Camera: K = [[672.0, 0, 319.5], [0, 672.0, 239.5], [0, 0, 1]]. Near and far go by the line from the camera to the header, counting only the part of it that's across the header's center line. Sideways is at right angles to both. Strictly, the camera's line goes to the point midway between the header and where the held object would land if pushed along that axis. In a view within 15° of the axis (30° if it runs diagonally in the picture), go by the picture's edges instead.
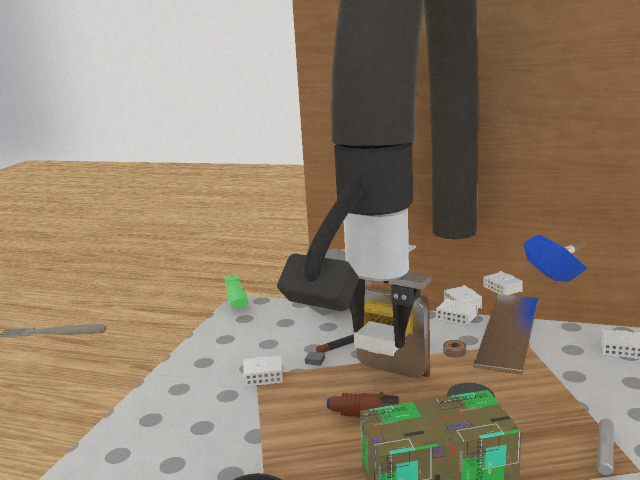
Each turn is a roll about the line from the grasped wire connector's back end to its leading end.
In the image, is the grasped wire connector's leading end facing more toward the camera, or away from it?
Away
